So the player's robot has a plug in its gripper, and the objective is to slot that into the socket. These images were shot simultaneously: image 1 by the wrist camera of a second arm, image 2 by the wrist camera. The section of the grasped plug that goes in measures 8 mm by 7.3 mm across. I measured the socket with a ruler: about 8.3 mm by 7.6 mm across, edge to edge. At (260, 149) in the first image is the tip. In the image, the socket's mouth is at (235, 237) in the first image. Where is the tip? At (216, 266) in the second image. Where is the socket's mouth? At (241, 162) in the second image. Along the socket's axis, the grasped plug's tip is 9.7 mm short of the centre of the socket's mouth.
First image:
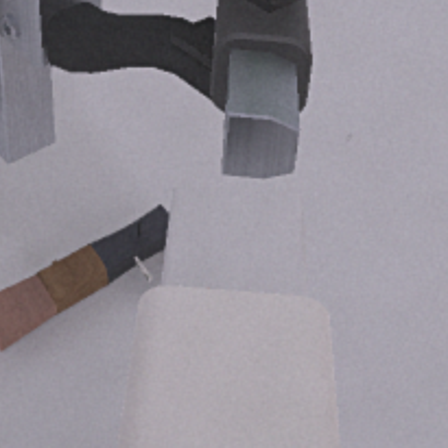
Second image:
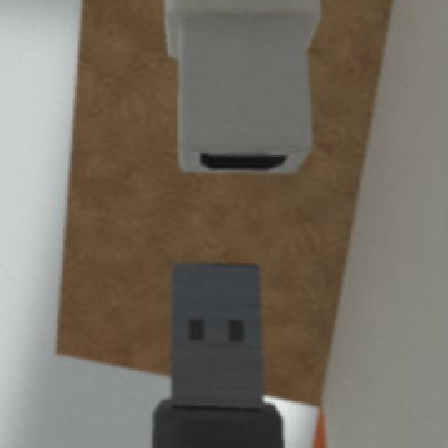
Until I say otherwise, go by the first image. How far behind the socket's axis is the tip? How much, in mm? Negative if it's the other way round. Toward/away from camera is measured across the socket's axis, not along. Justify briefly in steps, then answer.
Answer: The first image: tip at (260, 149), socket at (235, 237)
The second image: tip at (216, 266), socket at (241, 162)
Let g be the gap along the axis, d the offset away from the first image's camera, and s the offset to the right in the first image
s ≈ 2.2 mm
In the first image it looks 8.5 mm out along the axis: 0.7 g - 0.72 d + 0.01 s = 8.5
In the second image it looks 9.9 mm out along the axis: 0.98 g + 0.02 d + 0.2 s = 9.9
Solving: g = 9.7 mm, d = -2.3 mm
=> -2.3

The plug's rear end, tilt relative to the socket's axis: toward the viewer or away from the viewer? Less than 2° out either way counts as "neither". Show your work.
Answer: Tip at (260, 149)
20 mm back along its center line: (260, 41)
If it were straight, that would be at (260, 41)
The difference has a component of 0.3 px away from the viewer
At about 7.03 px/mm, that's 0.3 / 7.03 = 0.0 mm
Its rear end leans asin(0.0 / 20) = 0° that way
=> neither
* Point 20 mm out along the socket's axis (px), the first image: (240, 106)
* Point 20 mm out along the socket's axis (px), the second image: (246, 387)
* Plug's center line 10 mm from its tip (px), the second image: (217, 380)
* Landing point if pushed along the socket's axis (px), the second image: (215, 166)
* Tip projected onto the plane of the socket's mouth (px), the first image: (260, 218)

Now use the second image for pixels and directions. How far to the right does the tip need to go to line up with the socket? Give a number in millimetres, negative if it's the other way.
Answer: 2.6

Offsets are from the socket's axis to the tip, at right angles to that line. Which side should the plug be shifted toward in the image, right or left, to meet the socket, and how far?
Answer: Right, 2.6 mm
